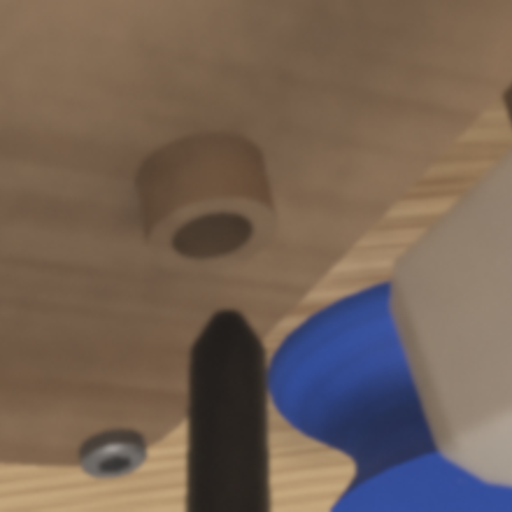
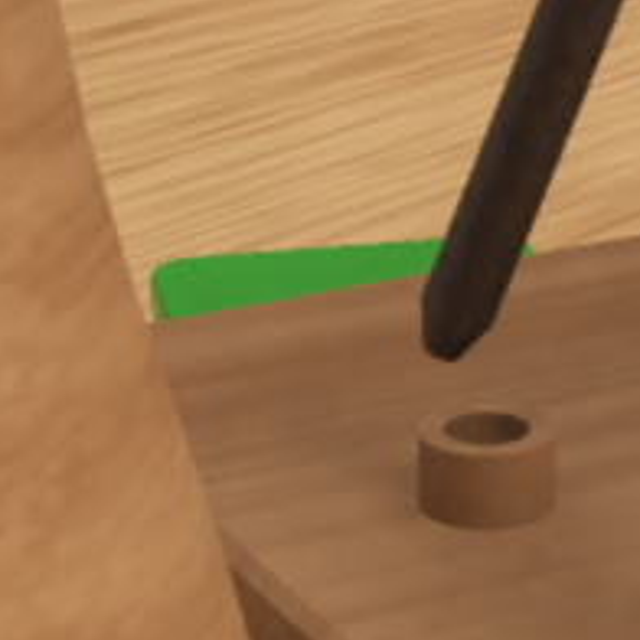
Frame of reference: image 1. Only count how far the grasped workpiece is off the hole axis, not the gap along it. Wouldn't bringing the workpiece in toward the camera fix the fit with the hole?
Yes
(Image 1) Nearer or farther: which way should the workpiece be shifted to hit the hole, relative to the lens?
Nearer
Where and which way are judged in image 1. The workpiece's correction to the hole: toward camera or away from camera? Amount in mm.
Toward camera, 4 mm.
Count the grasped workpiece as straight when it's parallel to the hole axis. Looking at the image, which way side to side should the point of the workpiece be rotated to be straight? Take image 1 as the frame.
Left
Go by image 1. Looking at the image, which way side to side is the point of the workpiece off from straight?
Right
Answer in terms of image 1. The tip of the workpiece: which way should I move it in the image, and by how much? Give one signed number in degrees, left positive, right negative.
8°
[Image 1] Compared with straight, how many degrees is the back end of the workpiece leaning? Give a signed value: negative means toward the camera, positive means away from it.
-19°
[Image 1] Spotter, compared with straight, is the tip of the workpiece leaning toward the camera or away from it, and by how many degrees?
Away from the camera, 19°
